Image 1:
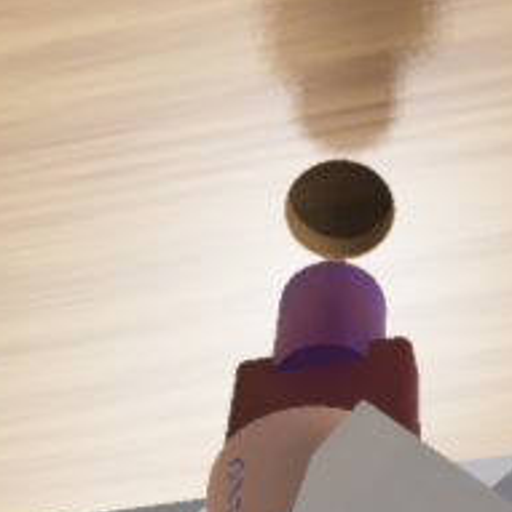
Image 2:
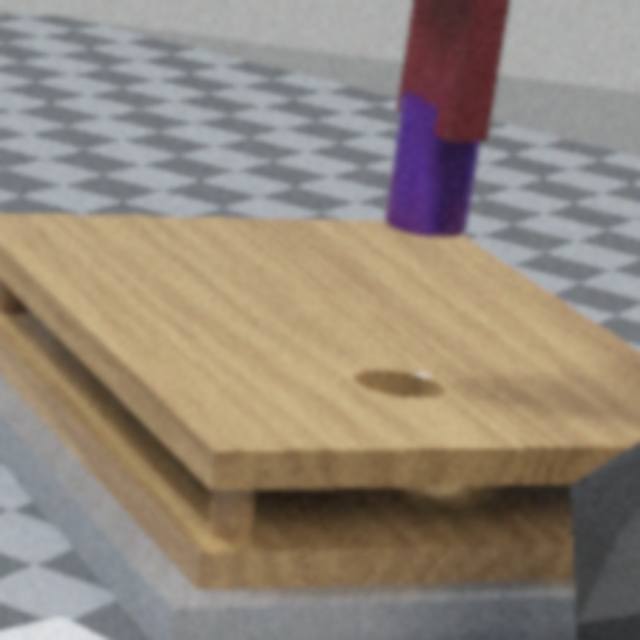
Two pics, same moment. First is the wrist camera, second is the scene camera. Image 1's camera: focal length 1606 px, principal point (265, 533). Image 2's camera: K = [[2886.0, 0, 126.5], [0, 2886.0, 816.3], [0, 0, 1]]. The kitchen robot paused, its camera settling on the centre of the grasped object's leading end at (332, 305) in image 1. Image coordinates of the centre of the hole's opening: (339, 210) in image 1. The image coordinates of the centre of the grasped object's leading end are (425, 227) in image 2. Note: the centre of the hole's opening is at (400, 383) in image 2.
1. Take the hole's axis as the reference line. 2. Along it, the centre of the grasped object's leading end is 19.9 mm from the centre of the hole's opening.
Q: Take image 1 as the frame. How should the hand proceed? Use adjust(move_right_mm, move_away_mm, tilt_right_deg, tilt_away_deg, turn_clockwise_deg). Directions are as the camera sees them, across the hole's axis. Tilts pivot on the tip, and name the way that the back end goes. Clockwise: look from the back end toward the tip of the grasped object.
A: adjust(0.0, 0.0, 0, 0, 0)
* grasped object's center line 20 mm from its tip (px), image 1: (323, 422)
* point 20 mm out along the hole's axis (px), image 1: (332, 305)
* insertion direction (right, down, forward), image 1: [0.07, -0.61, 0.79]
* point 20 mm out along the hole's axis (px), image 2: (425, 226)
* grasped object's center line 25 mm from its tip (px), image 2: (457, 20)
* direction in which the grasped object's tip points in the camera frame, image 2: [-0.11, 0.89, 0.44]
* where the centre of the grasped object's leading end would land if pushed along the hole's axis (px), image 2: (400, 383)
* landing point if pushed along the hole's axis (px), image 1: (339, 210)
